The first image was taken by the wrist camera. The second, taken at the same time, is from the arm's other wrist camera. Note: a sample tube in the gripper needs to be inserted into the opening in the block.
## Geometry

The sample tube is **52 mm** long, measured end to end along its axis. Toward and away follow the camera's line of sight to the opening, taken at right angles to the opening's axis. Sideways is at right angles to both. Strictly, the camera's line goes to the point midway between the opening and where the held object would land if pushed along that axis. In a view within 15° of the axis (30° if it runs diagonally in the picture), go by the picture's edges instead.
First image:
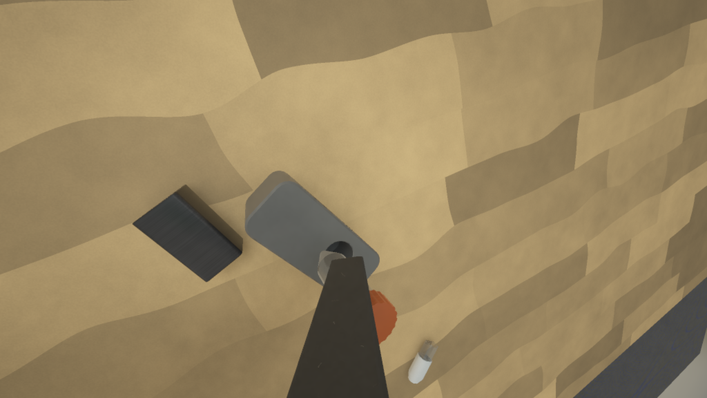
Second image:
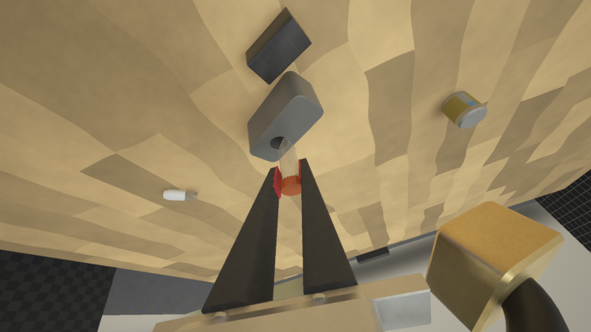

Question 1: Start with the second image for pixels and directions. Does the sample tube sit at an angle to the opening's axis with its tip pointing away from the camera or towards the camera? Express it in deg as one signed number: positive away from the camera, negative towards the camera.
-3.6
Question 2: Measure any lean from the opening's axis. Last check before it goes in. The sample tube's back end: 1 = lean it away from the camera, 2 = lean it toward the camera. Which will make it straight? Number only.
2
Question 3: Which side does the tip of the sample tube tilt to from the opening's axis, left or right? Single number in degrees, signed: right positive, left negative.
3.8
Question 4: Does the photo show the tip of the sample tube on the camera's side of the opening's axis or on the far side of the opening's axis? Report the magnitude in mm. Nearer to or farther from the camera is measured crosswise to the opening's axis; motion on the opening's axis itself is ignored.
11 mm to the camera's side
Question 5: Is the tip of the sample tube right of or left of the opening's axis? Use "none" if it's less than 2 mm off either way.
Right
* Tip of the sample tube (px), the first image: (323, 253)
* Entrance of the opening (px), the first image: (339, 255)
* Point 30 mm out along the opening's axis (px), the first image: (360, 284)
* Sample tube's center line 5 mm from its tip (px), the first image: (326, 258)
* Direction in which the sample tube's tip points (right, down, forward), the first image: [-0.43, -0.28, 0.86]
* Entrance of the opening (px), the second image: (278, 143)
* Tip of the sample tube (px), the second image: (285, 138)
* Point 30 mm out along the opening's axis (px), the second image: (284, 167)
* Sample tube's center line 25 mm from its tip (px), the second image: (288, 161)
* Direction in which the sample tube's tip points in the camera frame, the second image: [-0.14, -0.81, 0.57]
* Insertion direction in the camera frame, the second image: [-0.20, -0.76, 0.62]
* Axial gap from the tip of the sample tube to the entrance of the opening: 7 mm
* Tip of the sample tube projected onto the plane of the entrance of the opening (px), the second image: (283, 133)
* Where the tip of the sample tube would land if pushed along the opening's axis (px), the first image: (320, 248)
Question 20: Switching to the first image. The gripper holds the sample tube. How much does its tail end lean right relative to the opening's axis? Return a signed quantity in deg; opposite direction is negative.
1.4
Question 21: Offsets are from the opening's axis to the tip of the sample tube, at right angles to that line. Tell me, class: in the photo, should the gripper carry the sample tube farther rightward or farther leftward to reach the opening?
It should carry it farther rightward.
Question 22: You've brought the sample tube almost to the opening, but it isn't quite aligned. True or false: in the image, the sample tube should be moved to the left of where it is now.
False
